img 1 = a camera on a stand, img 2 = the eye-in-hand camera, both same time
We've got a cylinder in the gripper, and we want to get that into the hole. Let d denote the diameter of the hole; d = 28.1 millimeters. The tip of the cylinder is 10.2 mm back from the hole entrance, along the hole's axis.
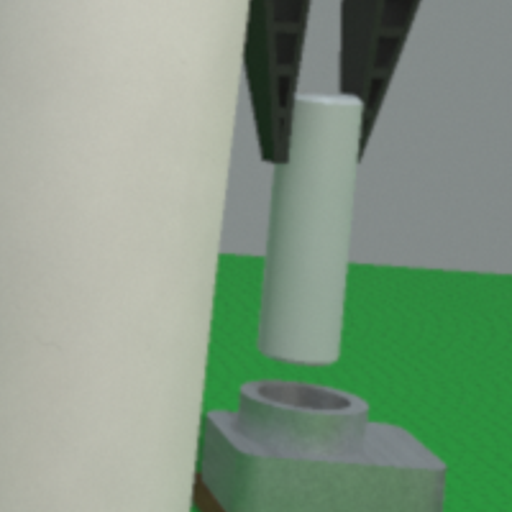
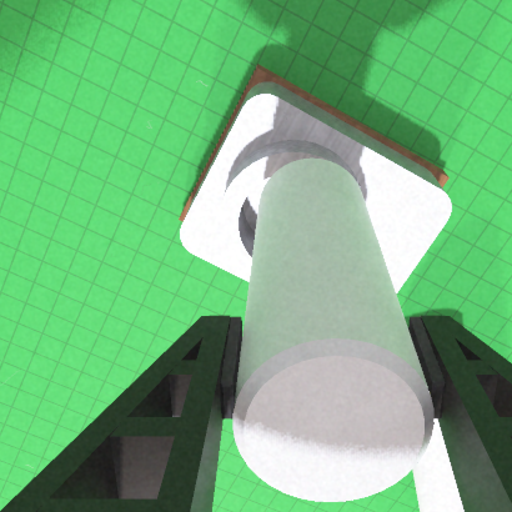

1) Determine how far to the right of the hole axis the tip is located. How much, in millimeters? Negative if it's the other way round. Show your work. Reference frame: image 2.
Tip at [311, 208], hole at [293, 225]
Gap along the axis ≈ 10.2 mm
Pushed straight in, it lands at [309, 194]
Its miss has a component of 18.3 px to the right
Scale that way ≈ 3.98 px/mm
Offset = 18.3 / 3.98 = 4.6 mm
Final answer: 4.6
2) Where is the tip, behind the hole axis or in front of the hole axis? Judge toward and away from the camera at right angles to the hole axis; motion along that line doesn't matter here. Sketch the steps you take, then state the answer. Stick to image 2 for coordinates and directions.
Image 2: tip at [311, 208], hole at [293, 225]
Image 1: tip at [297, 356], hole at [303, 397]
Let g be the gap along the axis, d the offset away from image 2's camera, and s the offset to the right in image 2
s ≈ 4.6 mm
In image 2 it looks -4.1 mm out along the axis: 0.35 g + 0.94 d - 0.04 s = -4.1
In image 1 it looks 11.9 mm out along the axis: 0.97 g - 0.15 d + 0.17 s = 11.9
Solving: g = 10.2 mm, d = -8.0 mm
Final answer: in front
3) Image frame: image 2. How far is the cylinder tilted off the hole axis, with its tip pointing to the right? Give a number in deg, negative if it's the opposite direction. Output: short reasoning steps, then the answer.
Tip at [311, 208]
50 mm back along its center line: [321, 307]
If it were straight, that would be at [321, 307]
The difference has a component of 0.0 px to the left
At about 6.06 px/mm, that's 0.0 / 6.06 = 0.0 mm
Its back end leans asin(0.0 / 50) = 0° that way
Final answer: 0
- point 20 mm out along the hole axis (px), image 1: [309, 332]
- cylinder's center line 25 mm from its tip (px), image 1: [304, 277]
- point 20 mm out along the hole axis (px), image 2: [294, 257]
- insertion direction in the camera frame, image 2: [0.00, -0.42, 0.91]
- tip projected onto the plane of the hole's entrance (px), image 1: [294, 389]
